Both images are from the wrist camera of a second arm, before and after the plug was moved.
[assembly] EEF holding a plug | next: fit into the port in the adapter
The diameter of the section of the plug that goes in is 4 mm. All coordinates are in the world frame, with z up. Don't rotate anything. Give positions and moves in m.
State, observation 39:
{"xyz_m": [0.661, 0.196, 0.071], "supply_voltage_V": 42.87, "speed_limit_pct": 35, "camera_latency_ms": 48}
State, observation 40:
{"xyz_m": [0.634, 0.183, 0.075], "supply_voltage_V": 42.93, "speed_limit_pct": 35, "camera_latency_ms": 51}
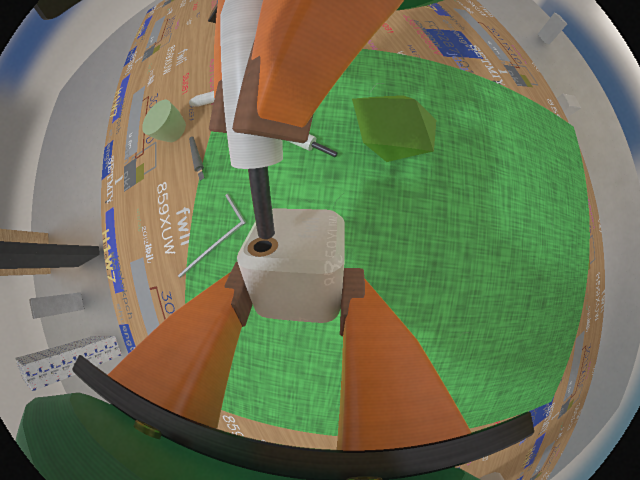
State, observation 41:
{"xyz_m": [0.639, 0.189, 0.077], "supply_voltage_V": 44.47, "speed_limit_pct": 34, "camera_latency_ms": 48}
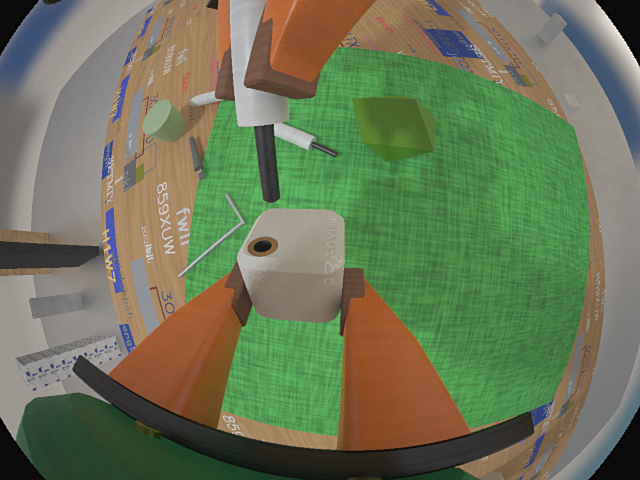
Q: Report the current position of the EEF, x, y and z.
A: [0.639, 0.189, 0.077]

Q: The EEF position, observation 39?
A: [0.661, 0.196, 0.071]
